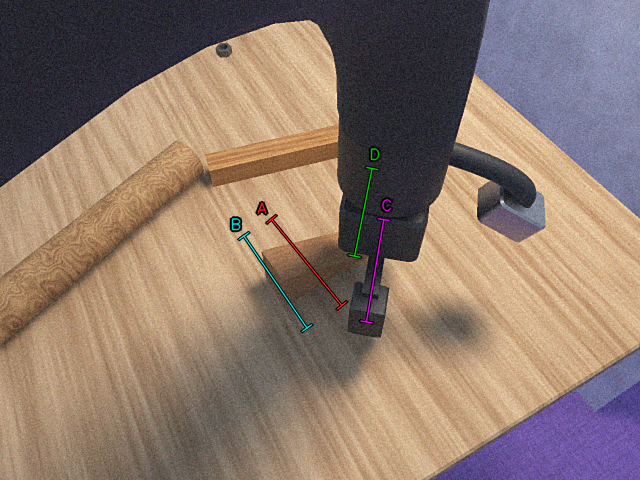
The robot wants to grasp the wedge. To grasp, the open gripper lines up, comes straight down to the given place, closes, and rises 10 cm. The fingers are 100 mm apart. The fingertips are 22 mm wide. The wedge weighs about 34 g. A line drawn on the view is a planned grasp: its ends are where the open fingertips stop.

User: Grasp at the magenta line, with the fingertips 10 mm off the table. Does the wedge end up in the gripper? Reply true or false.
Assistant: false

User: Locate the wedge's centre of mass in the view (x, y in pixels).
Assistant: (305, 265)
